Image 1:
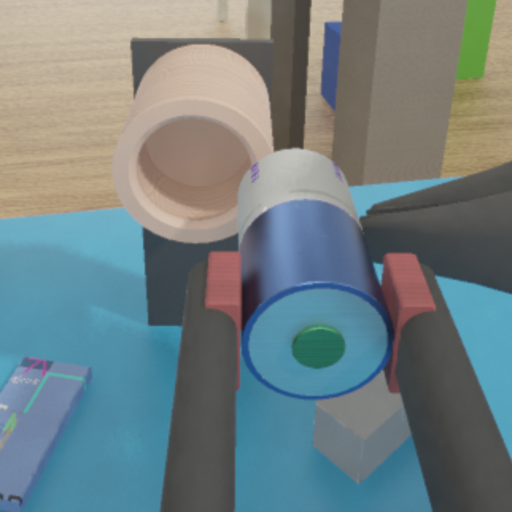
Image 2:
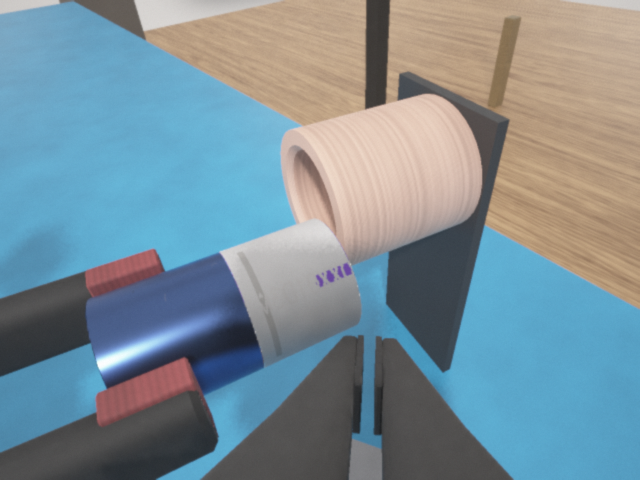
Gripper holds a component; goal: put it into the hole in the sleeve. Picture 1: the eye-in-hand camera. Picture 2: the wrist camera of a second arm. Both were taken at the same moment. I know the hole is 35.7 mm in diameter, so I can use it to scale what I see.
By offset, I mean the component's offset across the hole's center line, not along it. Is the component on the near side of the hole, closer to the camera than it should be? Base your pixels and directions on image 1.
No

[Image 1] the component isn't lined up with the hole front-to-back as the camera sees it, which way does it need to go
forward, toward the camera

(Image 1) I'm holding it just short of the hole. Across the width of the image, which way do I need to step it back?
To the left.
